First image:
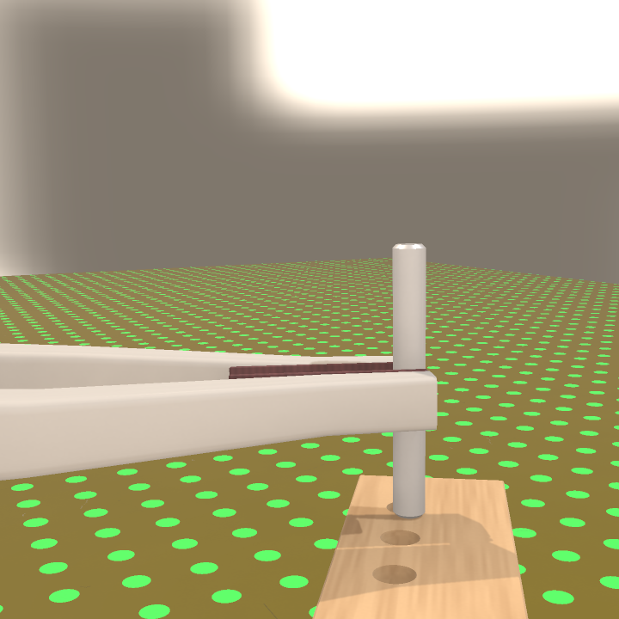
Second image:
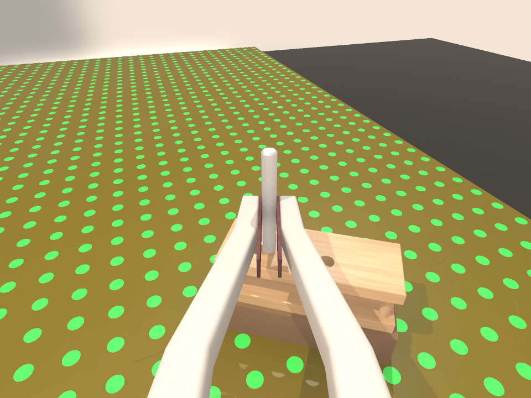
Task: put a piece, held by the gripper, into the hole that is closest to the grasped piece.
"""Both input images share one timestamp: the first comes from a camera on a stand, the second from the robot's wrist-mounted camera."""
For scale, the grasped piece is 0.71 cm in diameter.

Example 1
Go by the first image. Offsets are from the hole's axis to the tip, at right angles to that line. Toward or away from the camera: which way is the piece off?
Toward the camera

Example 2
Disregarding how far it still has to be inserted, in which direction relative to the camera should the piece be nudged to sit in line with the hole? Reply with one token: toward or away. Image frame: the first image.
away

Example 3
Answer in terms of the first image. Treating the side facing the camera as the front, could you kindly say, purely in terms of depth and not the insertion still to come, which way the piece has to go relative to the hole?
Toward the back

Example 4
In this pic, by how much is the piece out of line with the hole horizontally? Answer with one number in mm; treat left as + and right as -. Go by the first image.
-1.0 mm

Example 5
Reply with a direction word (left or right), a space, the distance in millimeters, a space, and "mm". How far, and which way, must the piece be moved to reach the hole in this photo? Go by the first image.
left 1.0 mm

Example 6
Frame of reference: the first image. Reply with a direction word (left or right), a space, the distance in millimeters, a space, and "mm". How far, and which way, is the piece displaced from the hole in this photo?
right 1.0 mm
